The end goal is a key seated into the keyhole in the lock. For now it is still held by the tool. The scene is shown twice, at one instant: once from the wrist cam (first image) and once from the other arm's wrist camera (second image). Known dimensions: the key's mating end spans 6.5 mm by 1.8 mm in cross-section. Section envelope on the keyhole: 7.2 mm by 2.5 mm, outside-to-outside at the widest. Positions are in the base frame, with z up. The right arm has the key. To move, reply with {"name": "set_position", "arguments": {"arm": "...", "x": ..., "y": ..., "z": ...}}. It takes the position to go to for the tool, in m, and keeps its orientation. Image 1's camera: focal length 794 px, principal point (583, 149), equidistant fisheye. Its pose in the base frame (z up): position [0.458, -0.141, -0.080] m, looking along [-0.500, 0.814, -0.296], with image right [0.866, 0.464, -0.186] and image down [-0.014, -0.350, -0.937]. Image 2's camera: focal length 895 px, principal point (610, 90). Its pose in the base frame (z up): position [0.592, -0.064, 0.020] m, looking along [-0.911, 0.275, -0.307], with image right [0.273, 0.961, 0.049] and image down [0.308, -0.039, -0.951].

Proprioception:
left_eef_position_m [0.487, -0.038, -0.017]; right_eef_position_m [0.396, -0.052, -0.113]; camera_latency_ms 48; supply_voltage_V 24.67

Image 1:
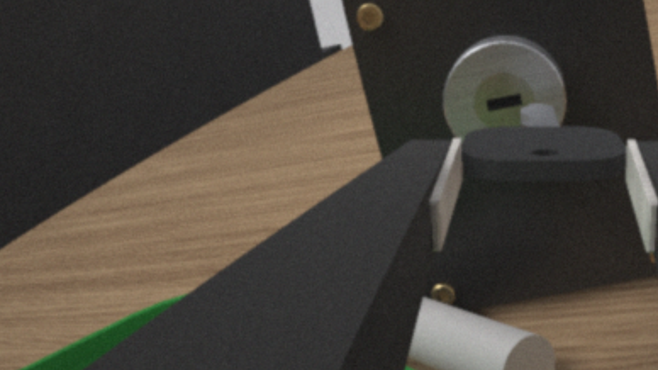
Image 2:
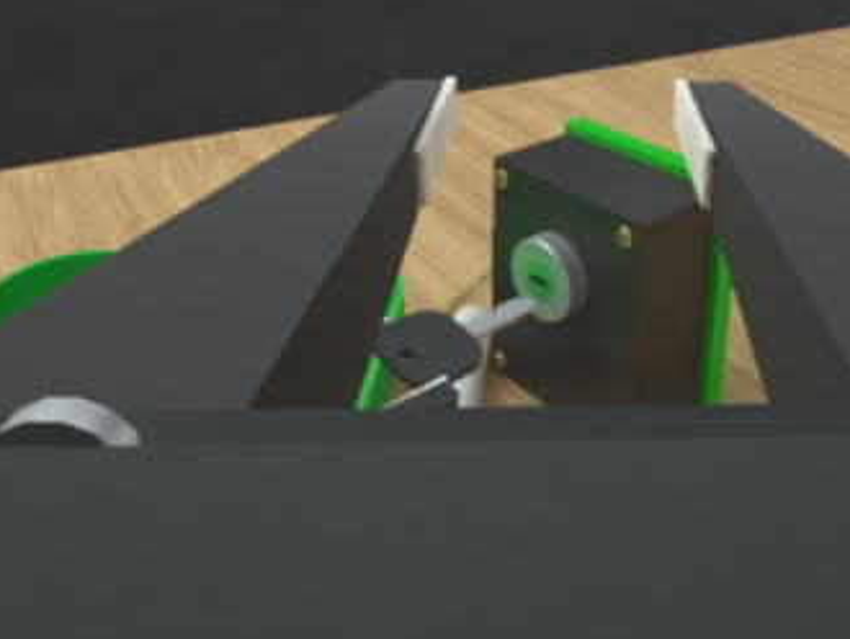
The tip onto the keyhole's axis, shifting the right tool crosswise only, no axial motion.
{"name": "set_position", "arguments": {"arm": "right", "x": 0.390, "y": -0.055, "z": -0.113}}

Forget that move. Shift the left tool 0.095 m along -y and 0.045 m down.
{"name": "set_position", "arguments": {"arm": "left", "x": 0.487, "y": -0.133, "z": -0.062}}
